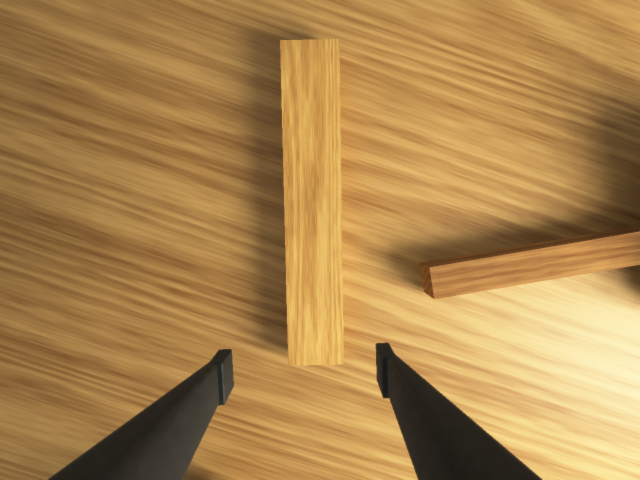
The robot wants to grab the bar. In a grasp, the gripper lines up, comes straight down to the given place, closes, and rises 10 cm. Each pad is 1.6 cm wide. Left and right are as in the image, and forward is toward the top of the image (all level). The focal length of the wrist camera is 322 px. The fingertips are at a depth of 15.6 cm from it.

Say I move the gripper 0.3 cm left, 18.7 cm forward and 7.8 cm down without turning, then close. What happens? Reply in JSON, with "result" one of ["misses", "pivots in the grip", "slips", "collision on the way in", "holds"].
{"result": "holds"}

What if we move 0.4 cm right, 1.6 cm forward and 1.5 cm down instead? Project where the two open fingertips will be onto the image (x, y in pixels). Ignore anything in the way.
[247, 324] and [378, 319]

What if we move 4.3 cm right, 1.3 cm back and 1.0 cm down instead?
[322, 382] and [455, 377]

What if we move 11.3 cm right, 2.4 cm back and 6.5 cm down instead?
[422, 357] and [522, 353]

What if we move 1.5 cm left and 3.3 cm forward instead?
[200, 300] and [344, 295]
